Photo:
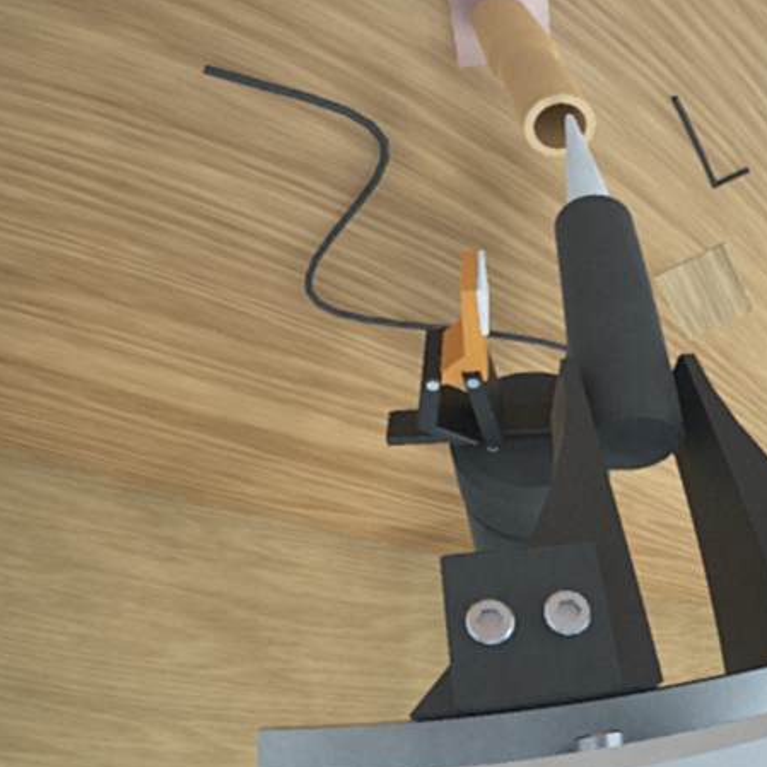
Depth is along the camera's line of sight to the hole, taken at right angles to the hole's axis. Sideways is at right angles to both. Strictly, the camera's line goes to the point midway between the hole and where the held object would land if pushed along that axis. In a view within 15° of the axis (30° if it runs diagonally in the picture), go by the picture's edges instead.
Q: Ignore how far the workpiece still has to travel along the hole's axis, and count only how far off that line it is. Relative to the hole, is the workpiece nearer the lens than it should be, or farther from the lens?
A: Nearer

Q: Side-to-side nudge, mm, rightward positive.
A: -3.6 mm

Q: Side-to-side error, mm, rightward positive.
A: 3.6 mm

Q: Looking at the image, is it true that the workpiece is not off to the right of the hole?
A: No

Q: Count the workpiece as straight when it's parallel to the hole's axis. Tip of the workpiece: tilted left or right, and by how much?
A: Right by 7°

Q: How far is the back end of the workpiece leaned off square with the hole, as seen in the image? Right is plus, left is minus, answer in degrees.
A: -7°

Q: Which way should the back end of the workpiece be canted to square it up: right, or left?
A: It should be canted right.
